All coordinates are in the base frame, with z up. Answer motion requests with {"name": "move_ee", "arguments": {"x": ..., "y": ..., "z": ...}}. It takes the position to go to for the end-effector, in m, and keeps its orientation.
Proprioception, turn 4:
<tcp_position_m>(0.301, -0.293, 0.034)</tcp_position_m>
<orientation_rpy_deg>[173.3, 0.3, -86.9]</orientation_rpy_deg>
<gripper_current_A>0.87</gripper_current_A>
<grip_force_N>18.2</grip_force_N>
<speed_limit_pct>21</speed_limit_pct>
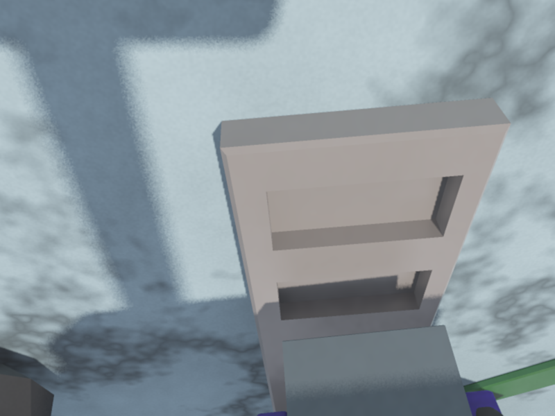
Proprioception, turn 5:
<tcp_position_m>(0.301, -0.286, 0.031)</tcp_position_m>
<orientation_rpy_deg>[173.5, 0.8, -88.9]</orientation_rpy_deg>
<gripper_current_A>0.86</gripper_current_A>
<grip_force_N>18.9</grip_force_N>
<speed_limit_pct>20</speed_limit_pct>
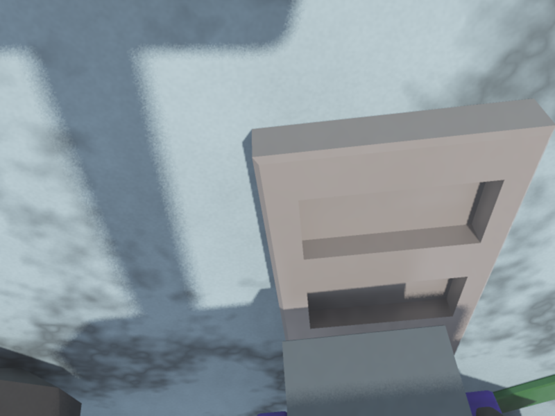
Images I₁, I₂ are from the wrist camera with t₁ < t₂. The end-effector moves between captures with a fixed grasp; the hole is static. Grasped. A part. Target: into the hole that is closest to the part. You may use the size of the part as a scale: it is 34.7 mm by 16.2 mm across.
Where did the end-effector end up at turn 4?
(0.301, -0.293, 0.034)
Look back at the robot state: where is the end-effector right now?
(0.301, -0.286, 0.031)
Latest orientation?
[173.5, 0.8, -88.9]
